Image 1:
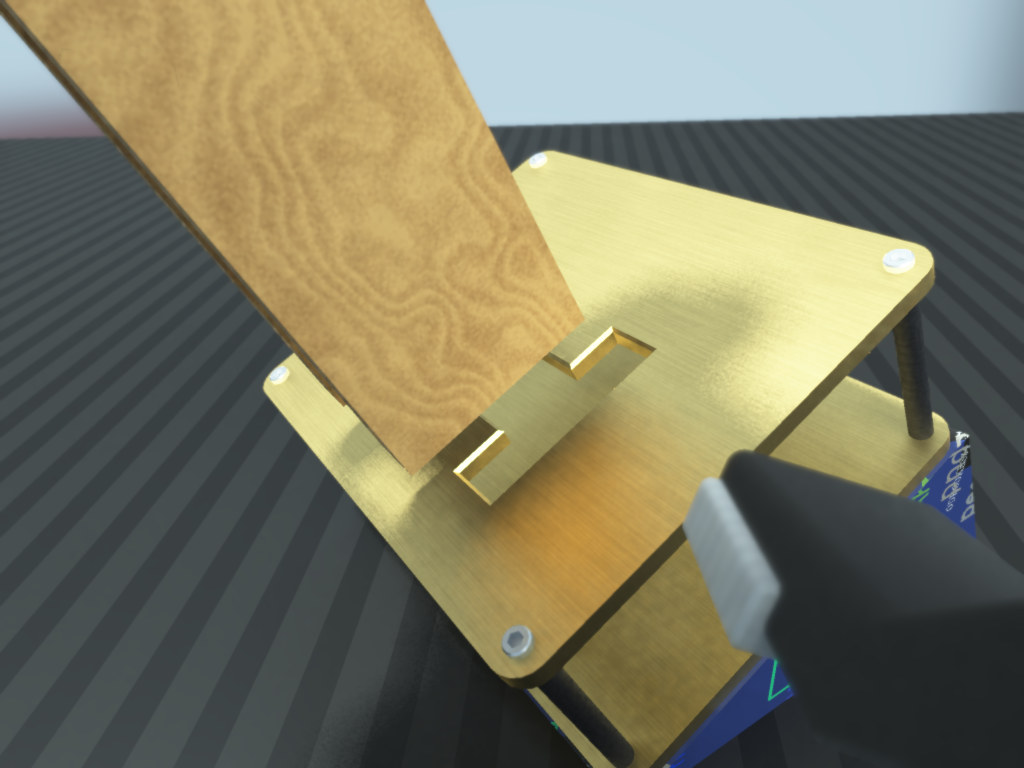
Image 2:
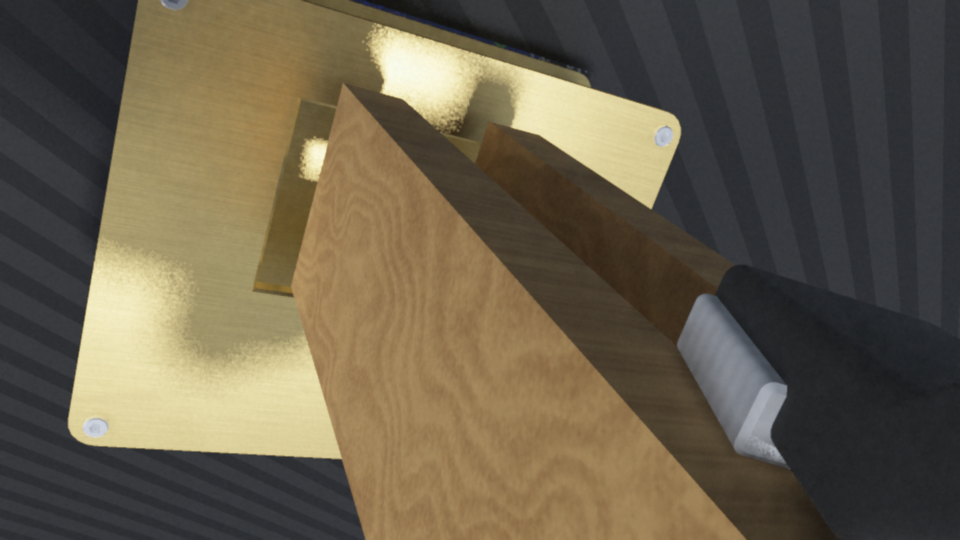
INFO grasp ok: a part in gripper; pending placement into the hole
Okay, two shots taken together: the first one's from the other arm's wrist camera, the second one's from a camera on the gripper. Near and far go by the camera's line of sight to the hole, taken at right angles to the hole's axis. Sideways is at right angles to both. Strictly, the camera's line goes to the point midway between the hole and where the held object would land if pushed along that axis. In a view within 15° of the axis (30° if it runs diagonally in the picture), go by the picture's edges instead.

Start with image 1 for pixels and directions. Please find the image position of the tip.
x=443, y=354

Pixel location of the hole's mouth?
x=511, y=381

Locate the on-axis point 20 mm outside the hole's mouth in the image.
x=467, y=311

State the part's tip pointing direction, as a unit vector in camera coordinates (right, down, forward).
[0.41, 0.65, 0.63]

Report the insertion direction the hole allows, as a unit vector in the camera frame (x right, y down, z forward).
[0.41, 0.65, 0.63]

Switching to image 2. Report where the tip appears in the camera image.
x=416, y=209

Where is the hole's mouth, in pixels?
x=374, y=217

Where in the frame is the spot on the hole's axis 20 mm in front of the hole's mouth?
x=396, y=253

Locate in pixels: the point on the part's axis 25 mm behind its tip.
x=454, y=258

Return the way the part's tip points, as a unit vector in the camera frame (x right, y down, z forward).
[-0.33, -0.41, 0.85]

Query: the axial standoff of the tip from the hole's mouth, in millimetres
13

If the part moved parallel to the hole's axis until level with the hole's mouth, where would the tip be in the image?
x=400, y=188

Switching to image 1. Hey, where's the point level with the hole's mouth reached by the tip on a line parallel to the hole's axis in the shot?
x=473, y=398

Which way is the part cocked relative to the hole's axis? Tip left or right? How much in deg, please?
0°

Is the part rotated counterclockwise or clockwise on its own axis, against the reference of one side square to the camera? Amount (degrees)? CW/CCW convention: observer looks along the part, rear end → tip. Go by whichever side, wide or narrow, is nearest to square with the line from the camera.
12° counterclockwise

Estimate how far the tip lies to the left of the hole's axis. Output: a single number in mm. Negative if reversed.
8

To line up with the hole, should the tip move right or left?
Right

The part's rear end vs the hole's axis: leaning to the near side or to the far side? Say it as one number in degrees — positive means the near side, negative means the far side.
0
